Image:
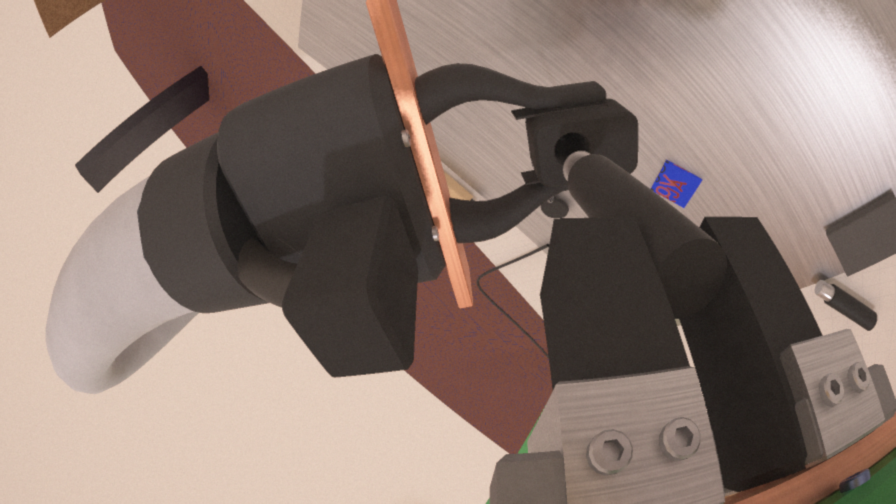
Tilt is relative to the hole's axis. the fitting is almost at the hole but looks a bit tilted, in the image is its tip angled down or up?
its tip is angled down.
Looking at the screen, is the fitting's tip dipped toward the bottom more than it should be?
Yes
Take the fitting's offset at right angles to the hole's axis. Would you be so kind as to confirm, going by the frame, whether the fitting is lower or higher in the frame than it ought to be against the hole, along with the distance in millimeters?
Lower, 3.4 mm
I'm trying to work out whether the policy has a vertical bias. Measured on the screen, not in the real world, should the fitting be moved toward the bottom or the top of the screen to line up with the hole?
Top
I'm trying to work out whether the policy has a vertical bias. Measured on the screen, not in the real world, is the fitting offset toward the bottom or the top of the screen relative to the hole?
Bottom
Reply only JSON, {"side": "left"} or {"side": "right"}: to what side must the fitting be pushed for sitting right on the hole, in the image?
{"side": "left"}
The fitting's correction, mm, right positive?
-1.3 mm
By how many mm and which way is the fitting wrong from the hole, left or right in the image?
1.3 mm right
